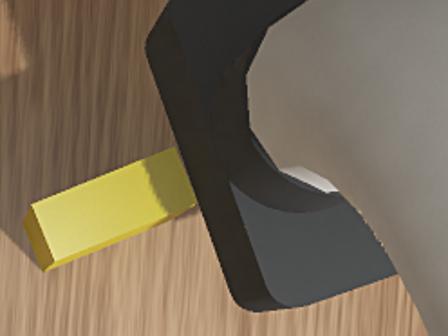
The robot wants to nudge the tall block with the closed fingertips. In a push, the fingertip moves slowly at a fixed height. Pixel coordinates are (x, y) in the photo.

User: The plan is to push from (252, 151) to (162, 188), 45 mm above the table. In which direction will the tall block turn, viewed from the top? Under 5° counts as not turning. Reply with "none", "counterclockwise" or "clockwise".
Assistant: none
